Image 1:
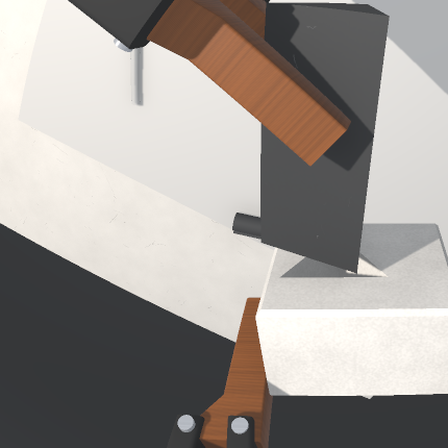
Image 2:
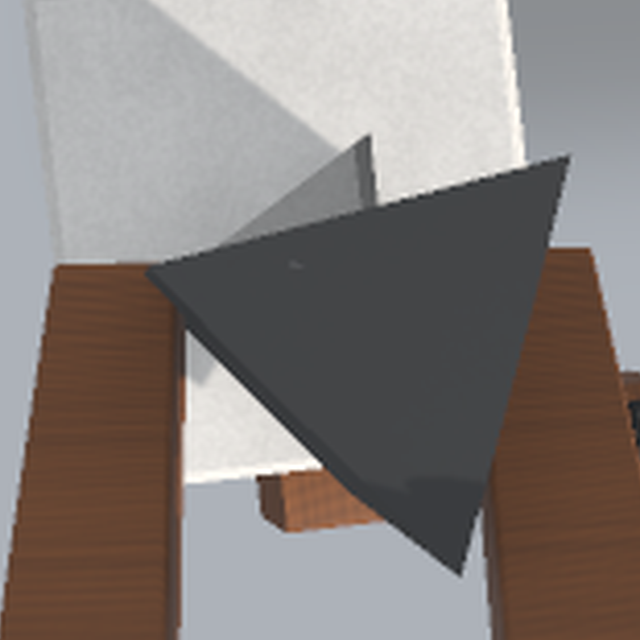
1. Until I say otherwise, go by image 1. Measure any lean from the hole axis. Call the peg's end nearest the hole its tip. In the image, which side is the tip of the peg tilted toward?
Left

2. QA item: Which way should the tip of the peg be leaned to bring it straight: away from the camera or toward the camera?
The tip should be leaned 4° toward the camera.

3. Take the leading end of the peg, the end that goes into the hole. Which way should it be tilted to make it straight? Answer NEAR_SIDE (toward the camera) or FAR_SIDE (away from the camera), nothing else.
NEAR_SIDE

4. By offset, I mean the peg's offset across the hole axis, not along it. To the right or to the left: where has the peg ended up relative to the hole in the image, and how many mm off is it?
To the left, 3.7 mm

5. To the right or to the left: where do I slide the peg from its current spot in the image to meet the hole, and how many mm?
To the right, 3.7 mm

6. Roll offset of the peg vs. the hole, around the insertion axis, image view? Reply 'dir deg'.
cw 22

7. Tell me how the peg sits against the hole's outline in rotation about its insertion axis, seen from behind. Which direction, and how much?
Clockwise, 22 degrees
